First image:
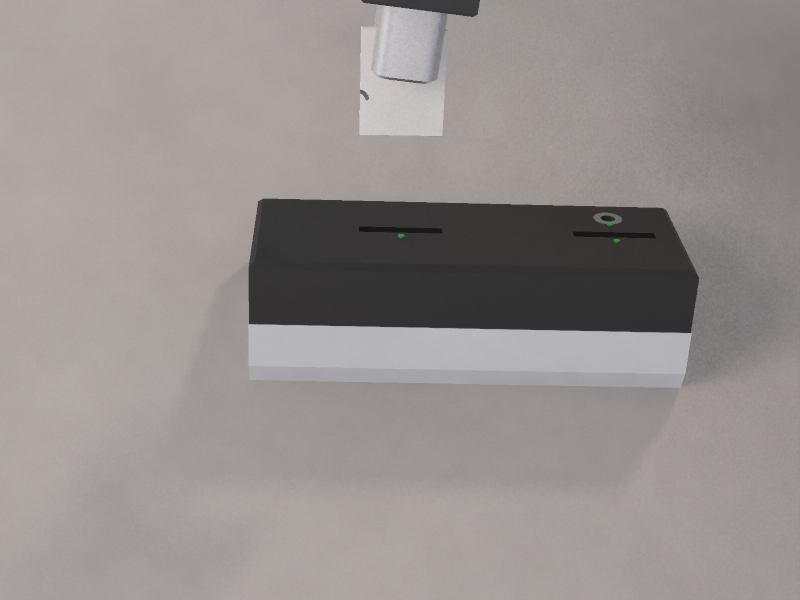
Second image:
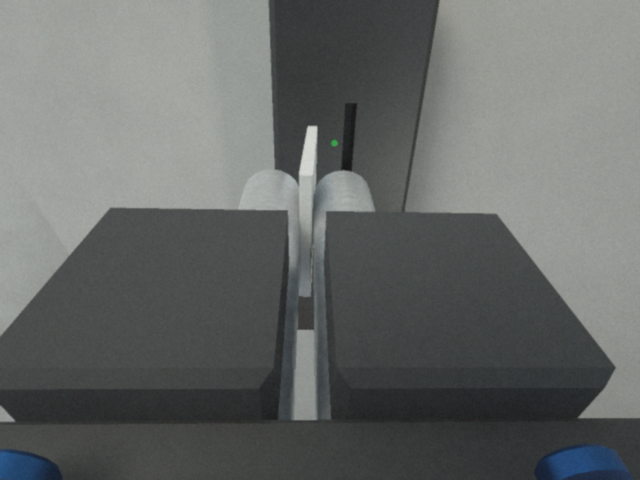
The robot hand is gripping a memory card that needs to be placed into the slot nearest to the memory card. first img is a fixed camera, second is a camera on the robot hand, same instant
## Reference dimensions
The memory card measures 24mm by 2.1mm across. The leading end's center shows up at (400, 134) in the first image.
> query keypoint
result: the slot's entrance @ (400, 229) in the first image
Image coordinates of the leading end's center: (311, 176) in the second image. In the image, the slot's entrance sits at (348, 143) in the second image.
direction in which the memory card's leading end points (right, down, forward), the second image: [0.01, -0.50, 0.86]
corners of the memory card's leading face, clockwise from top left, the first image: (359, 132), (441, 133), (442, 136), (359, 135)
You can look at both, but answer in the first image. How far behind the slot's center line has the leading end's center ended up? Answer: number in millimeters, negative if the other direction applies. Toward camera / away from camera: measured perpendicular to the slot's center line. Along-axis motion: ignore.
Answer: -12.7
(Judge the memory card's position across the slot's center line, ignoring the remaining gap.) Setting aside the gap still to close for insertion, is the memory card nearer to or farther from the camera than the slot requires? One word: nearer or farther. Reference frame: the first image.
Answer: nearer
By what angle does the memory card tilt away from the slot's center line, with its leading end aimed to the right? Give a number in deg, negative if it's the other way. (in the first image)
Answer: 0
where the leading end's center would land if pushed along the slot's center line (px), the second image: (311, 137)
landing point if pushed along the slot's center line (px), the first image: (396, 247)
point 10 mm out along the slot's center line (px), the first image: (402, 200)
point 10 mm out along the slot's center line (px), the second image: (351, 152)
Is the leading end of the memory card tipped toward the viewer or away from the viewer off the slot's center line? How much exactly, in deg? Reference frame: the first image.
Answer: away, 2 degrees
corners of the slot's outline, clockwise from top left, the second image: (345, 102), (357, 103), (351, 179), (340, 179)
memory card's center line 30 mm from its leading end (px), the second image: (305, 235)
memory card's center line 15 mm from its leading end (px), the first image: (402, 85)
